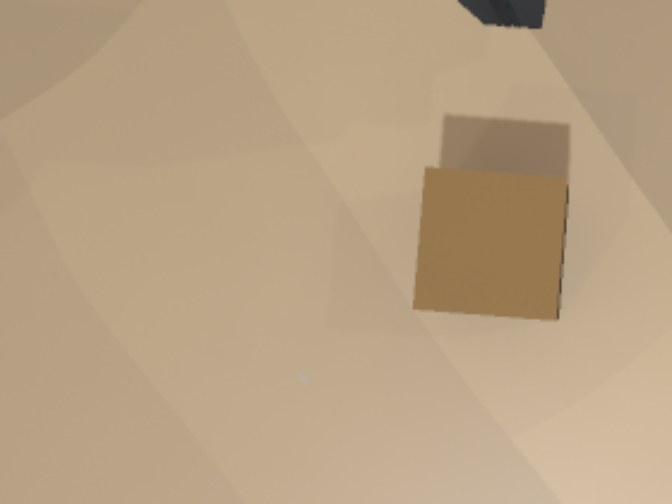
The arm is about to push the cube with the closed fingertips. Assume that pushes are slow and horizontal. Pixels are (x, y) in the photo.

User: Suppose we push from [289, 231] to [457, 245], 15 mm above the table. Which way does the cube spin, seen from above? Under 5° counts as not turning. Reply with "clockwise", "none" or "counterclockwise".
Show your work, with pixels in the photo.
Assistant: In the photo, it goes mostly right.
The center of mass is at [496, 248].
The push's line passes through the center of mass.
Pushing right, through the center of mass, slides it with almost no turn.
Answer: none
